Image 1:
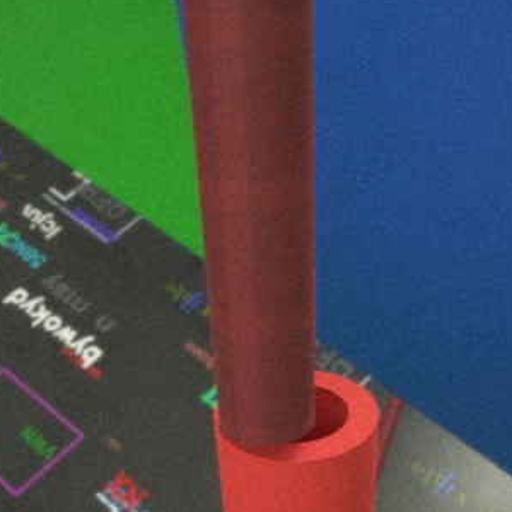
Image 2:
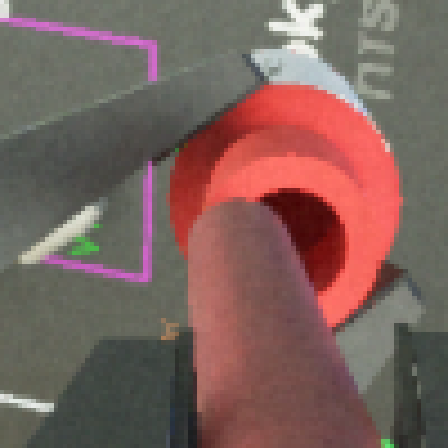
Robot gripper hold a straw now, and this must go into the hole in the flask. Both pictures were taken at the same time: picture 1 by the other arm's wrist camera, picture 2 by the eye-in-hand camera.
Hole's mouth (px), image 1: (296, 411)
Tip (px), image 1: (267, 419)
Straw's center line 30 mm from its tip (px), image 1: (251, 85)
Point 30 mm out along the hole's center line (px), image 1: (288, 101)
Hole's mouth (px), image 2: (289, 245)
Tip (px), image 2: (238, 248)
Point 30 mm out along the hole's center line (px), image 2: (296, 301)
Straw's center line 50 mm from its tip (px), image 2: (260, 339)
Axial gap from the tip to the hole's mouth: 2 mm
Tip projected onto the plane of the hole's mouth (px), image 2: (238, 245)
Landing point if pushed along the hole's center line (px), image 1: (267, 433)

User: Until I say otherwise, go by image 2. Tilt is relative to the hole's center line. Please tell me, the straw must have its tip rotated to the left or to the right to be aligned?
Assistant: To the right.

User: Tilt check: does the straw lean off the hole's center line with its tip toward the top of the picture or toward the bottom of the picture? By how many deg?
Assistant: Down, 1 degree

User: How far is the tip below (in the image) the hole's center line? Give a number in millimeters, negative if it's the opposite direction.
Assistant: 0

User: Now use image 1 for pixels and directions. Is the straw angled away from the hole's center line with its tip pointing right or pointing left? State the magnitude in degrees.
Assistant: 0 degrees

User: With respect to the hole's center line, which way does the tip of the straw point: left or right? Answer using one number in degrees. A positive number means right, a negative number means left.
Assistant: 0
